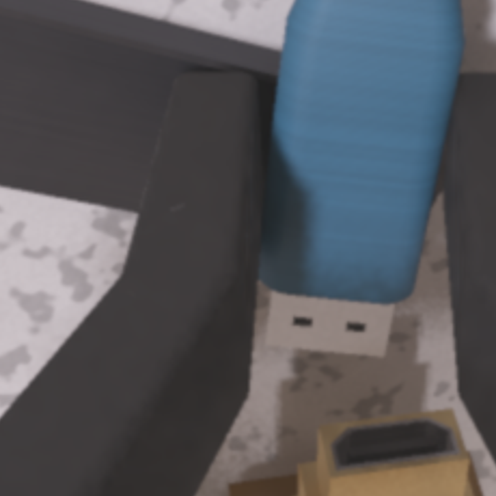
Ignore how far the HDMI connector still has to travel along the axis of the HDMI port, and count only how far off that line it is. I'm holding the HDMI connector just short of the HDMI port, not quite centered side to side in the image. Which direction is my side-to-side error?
Leftward.
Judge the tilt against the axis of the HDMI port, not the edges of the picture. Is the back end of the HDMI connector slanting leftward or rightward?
It slants rightward.
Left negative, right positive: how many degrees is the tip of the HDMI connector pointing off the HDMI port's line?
-5°
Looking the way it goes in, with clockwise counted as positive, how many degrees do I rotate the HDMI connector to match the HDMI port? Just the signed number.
-11
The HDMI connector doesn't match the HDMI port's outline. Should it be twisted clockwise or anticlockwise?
anticlockwise
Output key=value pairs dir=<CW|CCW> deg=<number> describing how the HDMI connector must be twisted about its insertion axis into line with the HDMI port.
dir=CCW deg=11
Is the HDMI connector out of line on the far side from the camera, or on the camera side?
On the far side from the camera, 1.4 mm.
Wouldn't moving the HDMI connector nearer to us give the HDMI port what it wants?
Yes
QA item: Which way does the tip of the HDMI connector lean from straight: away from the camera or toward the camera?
The tip leans 8° toward the camera.
